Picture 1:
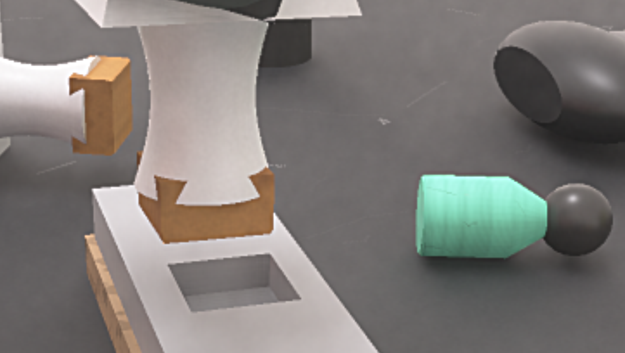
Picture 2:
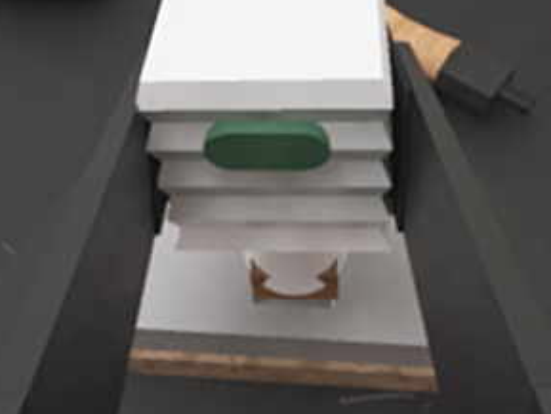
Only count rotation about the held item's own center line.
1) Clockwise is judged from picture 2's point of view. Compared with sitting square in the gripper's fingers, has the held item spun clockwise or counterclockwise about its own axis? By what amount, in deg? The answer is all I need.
Clockwise, 4 deg
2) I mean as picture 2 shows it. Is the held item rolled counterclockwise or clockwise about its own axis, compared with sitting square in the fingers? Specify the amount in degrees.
Clockwise, 4 deg
